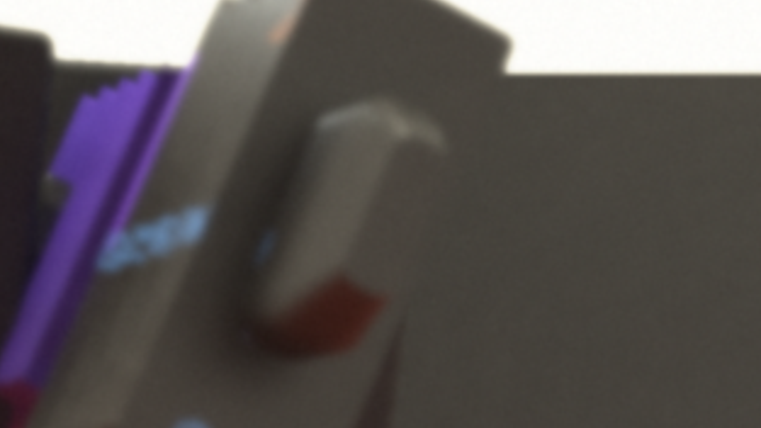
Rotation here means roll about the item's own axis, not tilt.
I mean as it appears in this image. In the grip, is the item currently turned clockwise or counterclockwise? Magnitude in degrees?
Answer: clockwise, 20 degrees
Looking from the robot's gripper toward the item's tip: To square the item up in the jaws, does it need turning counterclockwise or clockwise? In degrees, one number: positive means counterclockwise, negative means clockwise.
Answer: -20
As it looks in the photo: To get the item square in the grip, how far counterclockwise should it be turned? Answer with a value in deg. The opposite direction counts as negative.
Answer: 20
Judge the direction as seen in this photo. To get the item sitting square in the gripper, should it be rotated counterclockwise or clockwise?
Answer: counterclockwise
